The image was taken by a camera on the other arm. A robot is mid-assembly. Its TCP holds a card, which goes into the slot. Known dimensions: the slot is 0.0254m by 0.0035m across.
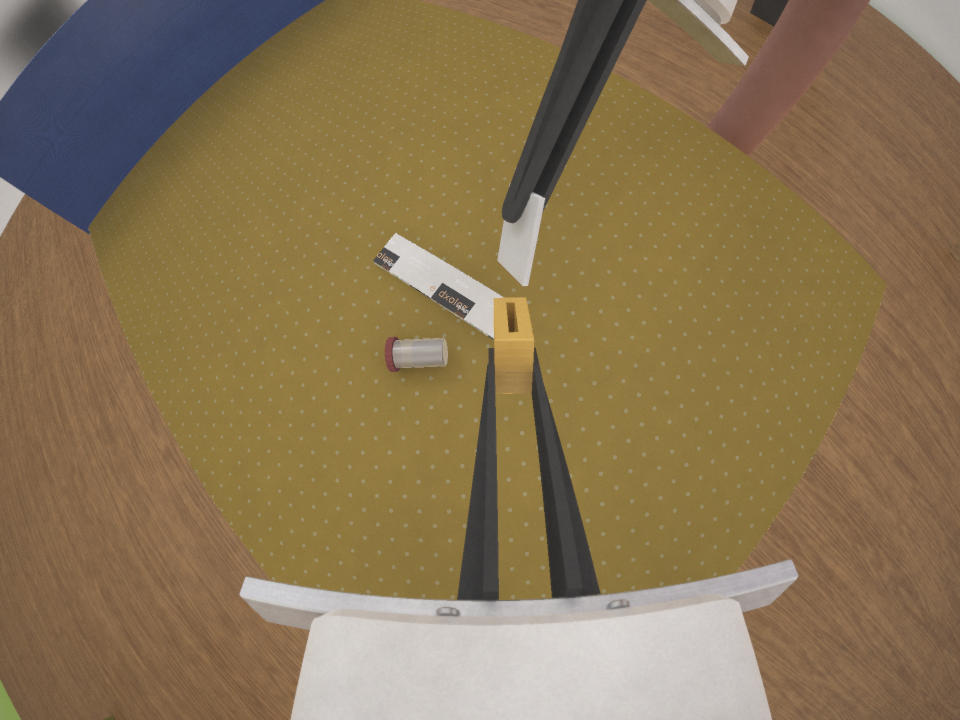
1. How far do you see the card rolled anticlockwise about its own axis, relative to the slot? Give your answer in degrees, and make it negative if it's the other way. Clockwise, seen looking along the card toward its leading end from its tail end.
21

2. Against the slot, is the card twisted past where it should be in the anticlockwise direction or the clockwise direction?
anticlockwise

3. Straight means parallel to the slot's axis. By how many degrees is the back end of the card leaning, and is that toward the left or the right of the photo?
9°, toward the right.

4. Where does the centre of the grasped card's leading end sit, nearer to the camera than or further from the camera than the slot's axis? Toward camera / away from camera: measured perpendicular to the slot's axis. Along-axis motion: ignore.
Further

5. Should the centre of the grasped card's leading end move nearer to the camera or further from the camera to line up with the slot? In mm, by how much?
3 mm nearer

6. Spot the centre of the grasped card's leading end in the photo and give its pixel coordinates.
[511, 272]

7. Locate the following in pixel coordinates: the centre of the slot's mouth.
[511, 316]

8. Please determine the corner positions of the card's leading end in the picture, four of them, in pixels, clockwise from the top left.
[497, 261], [502, 261], [527, 286], [522, 286]

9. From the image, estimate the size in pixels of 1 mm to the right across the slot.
2.6

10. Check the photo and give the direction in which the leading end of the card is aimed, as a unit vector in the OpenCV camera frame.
[-0.13, 0.82, 0.55]

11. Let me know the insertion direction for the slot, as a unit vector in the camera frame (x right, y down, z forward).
[0.03, 0.84, 0.55]

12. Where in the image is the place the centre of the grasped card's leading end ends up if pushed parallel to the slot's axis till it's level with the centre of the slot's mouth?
[511, 312]

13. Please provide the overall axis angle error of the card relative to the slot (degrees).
9
